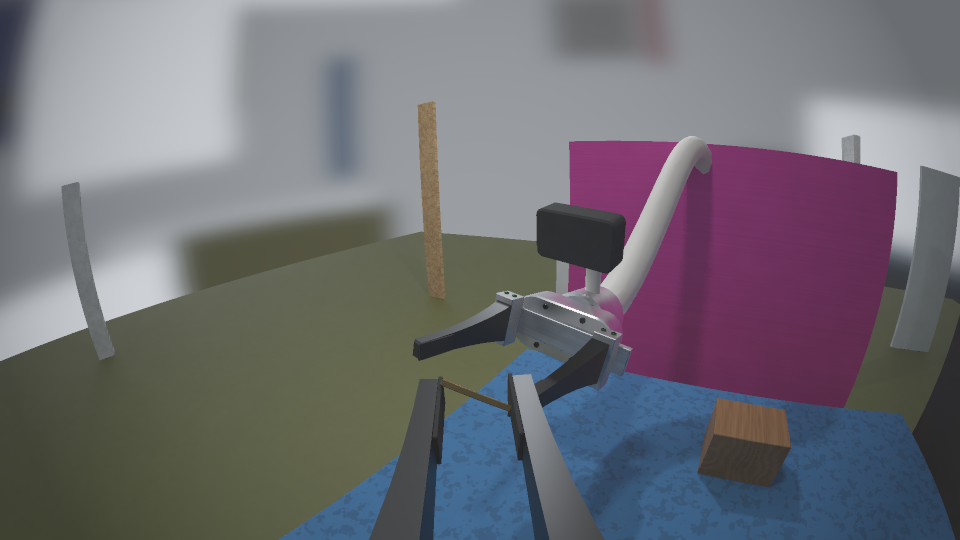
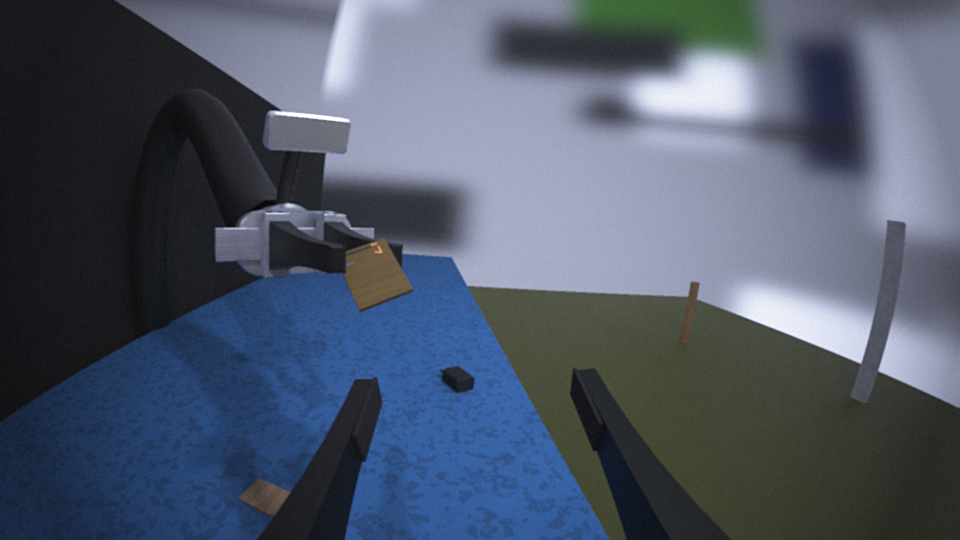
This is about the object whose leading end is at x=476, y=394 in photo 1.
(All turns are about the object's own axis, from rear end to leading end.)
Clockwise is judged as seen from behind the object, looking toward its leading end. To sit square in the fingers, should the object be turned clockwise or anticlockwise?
anticlockwise
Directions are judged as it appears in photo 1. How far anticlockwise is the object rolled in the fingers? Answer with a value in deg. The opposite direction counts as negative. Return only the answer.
-24
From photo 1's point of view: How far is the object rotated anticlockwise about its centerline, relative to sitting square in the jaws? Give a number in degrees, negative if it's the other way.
-24
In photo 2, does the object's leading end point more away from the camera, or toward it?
toward
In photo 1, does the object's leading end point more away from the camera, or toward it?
away
